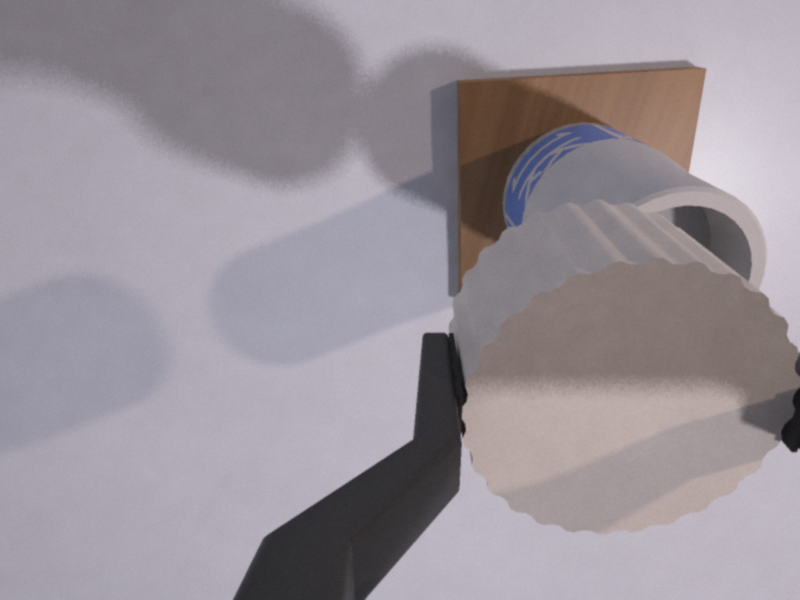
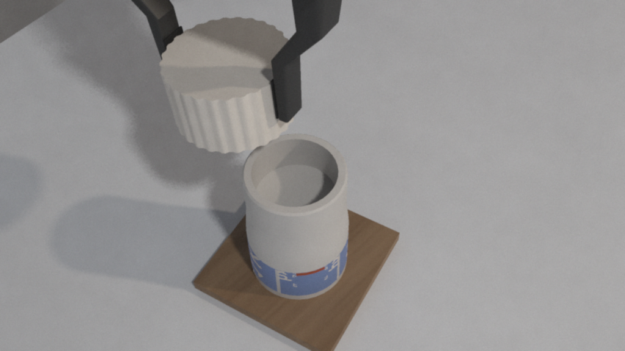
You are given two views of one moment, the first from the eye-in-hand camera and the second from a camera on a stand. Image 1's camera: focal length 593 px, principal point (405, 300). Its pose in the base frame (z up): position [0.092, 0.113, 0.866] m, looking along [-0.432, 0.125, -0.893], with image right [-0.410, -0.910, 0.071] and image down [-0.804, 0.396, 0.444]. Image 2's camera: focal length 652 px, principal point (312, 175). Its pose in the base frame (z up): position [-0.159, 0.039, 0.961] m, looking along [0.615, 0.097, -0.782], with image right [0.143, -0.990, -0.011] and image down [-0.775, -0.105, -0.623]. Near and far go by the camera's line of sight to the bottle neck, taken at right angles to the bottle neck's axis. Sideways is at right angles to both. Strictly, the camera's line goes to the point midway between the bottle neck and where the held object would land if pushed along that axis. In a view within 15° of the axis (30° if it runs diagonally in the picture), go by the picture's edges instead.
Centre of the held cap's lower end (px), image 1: (579, 327)
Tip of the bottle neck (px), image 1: (671, 283)
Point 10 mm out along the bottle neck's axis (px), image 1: (693, 302)
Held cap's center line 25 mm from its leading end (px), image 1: (621, 403)
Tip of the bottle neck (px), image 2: (294, 171)
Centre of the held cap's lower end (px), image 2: (236, 108)
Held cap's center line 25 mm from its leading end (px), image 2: (226, 61)
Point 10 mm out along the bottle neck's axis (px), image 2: (294, 156)
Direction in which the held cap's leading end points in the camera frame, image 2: [0.06, 0.66, 0.75]
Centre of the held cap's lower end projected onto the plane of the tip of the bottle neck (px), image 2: (241, 142)
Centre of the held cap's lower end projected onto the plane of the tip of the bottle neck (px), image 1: (548, 281)
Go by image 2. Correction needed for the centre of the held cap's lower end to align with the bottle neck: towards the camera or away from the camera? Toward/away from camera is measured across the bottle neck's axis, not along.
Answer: Towards
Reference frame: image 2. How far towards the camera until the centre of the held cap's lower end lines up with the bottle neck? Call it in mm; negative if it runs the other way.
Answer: 19.3
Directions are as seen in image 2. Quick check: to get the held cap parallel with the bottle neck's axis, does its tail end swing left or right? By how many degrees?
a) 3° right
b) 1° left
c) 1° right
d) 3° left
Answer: a
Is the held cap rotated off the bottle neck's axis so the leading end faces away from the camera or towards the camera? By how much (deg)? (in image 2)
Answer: Towards, 3°
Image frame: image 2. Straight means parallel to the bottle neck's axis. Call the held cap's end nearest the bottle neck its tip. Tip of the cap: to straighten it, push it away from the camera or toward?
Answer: Away
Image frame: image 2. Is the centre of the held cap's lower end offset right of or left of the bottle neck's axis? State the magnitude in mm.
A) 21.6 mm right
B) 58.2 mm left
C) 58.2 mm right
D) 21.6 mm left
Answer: D
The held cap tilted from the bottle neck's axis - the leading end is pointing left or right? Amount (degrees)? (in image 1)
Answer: Right, 2°
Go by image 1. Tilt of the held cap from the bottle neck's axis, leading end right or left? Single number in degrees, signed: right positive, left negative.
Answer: 2
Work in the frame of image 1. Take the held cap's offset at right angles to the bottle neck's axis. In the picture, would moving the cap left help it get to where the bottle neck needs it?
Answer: No
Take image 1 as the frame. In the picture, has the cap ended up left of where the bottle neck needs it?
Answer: Yes
